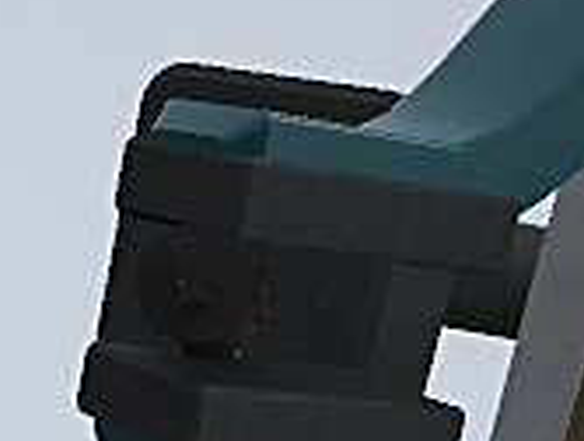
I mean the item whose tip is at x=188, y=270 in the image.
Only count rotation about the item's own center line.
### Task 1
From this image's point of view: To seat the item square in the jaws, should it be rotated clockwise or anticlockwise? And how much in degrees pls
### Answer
18° clockwise
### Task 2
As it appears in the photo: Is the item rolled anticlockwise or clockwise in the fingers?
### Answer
anticlockwise
